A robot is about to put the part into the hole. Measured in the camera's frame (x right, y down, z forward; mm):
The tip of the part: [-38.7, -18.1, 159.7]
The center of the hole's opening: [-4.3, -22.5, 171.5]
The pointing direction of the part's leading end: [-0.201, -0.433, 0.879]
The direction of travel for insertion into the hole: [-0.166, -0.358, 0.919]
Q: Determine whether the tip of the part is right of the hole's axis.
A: No
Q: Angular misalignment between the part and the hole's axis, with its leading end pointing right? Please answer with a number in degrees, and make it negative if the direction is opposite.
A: -2
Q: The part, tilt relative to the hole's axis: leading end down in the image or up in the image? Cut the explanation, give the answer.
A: Up
